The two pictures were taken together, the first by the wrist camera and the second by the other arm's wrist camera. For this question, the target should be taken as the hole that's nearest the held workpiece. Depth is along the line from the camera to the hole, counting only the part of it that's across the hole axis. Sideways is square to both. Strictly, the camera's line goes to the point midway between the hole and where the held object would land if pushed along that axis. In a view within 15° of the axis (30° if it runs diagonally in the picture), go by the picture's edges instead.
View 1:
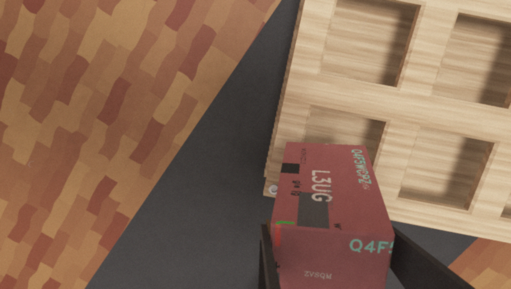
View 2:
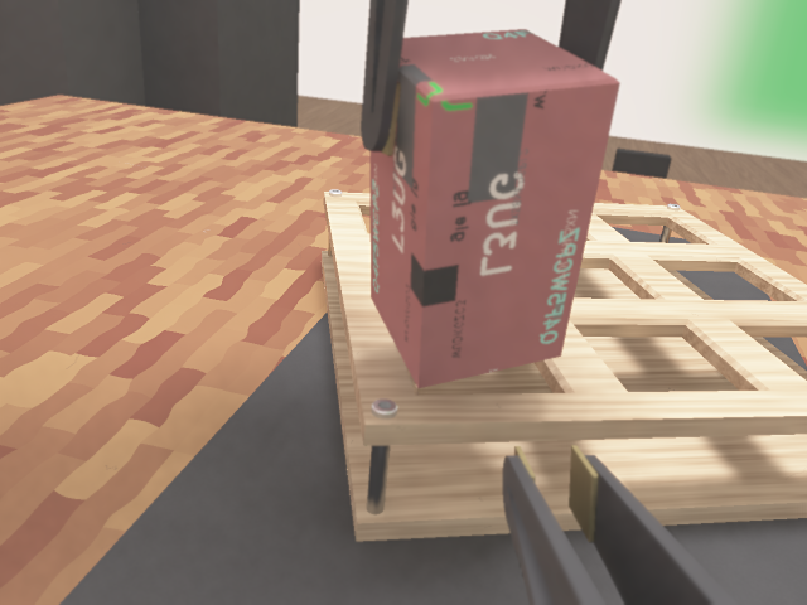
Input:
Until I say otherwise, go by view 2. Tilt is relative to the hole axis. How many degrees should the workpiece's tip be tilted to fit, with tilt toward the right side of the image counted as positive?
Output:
-2°
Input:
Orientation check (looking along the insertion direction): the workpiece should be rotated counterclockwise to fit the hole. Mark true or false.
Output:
False
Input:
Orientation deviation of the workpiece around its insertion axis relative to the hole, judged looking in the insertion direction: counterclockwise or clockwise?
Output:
counterclockwise
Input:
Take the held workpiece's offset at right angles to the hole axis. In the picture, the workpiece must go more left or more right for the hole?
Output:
More right
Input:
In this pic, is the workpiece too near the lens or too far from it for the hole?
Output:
Too near
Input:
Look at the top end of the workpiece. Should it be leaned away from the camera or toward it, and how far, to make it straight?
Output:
Away from the camera, 11 degrees
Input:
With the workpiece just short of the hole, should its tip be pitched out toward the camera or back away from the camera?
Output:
Out toward the camera
